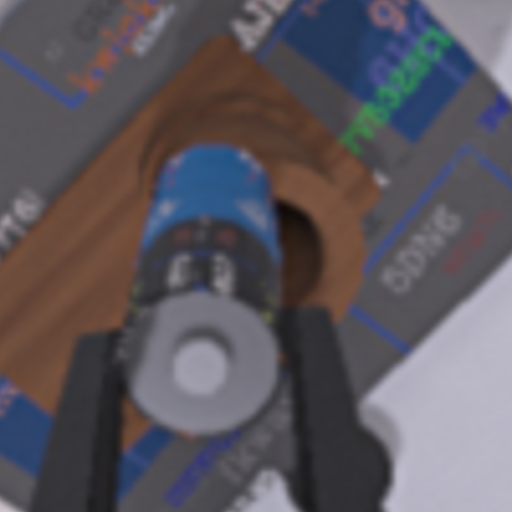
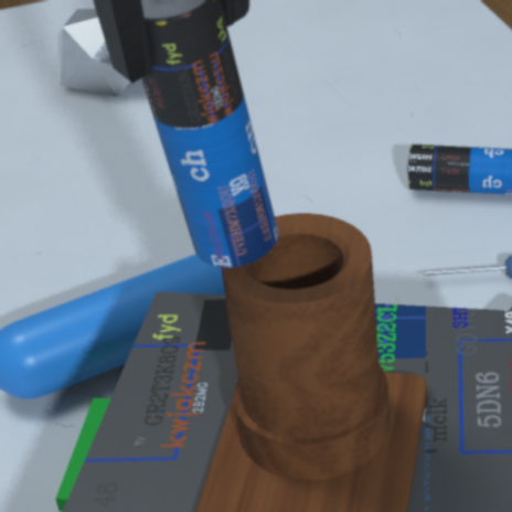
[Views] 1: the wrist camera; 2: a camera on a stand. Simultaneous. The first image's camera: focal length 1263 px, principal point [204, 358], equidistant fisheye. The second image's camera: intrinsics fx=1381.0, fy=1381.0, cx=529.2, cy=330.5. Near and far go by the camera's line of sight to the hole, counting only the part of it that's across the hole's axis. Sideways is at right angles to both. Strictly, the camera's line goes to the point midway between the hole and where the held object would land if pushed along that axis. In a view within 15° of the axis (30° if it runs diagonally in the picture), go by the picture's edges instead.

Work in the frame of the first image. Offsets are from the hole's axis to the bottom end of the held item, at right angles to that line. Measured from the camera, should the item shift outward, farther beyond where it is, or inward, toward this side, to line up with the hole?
Outward
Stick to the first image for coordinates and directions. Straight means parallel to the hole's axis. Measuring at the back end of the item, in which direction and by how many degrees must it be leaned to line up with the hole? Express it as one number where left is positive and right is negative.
-7°
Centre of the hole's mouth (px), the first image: [264, 260]
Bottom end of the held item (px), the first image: [213, 202]
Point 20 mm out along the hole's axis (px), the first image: [280, 298]
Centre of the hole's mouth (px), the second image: [296, 256]
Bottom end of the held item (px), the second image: [236, 239]
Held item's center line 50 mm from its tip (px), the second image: [189, 72]
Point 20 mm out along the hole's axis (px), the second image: [289, 189]
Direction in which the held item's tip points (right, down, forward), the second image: [0.06, 0.70, 0.71]
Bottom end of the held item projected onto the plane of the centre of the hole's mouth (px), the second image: [237, 248]
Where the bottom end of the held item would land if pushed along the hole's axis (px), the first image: [212, 198]
